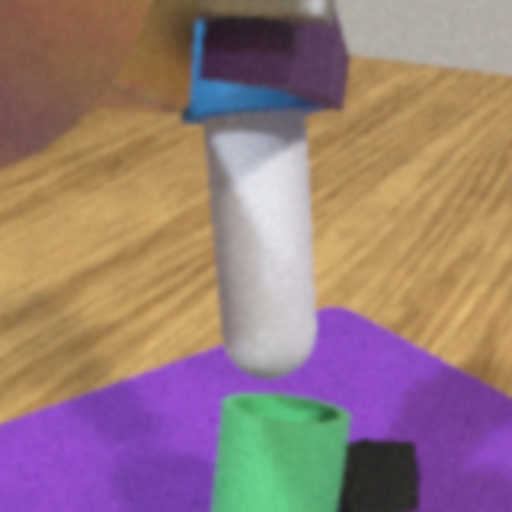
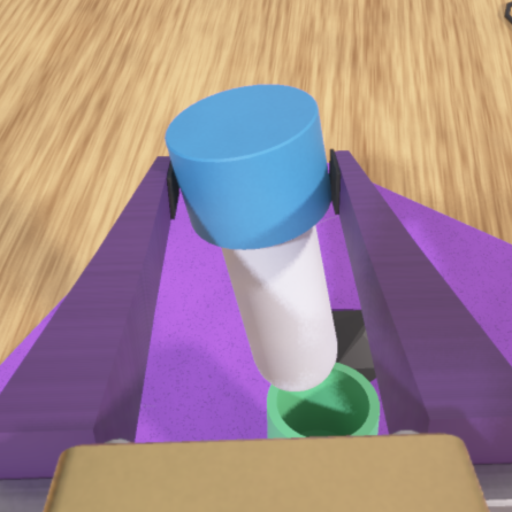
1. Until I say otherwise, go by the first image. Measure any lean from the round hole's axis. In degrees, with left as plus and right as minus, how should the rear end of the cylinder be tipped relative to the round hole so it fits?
-11°

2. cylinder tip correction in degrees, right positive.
-11

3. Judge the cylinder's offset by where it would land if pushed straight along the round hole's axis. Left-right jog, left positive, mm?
-5.4 mm

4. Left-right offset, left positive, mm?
5.4 mm

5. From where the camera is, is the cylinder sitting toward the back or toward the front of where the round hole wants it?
back

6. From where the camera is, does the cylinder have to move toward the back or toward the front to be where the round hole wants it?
front

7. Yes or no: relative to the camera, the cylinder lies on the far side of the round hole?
Yes
